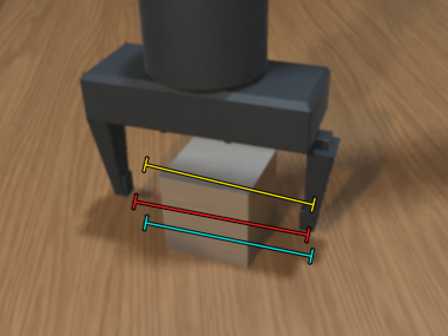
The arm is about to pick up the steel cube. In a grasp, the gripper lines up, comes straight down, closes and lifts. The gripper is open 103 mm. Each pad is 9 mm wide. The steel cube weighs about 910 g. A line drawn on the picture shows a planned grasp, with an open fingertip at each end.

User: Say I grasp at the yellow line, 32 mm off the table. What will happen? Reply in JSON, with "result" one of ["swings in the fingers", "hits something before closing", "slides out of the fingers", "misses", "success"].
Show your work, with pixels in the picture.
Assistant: Open fingertips: (145, 164) and (313, 204)
Way in: clear.
The fingers overlap it by 17 mm from their tips.
Width at the pads: 49 mm
Once gripped, the pads press on it head-on.
Weight: about 910 g
Center of mass: (221, 198), 4 mm horizontally from the middle of where it's gripped
The pads can hold that.
Answer: {"result": "success"}
